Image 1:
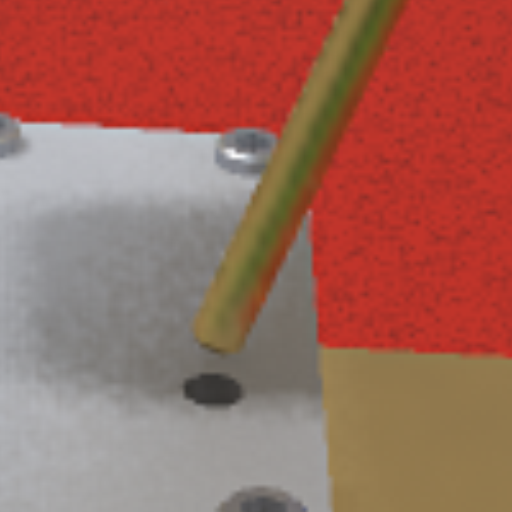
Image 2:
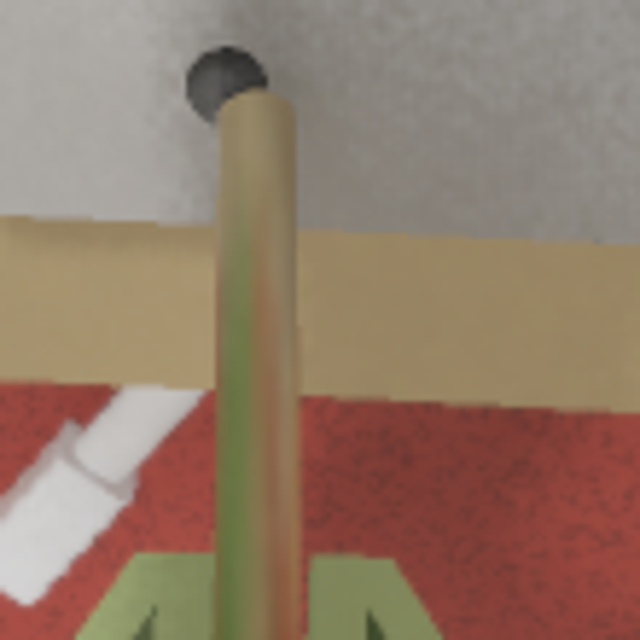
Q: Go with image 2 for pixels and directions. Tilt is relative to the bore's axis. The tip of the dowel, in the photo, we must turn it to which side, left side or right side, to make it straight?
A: right

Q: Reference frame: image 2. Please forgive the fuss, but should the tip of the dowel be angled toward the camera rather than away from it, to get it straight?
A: No

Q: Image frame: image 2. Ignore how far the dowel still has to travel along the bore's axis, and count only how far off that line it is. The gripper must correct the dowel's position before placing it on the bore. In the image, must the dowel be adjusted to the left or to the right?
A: To the left

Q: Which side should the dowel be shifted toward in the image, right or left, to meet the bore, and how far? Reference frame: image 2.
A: Left, 2 mm

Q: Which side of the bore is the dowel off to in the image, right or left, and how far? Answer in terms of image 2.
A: Right, 2 mm
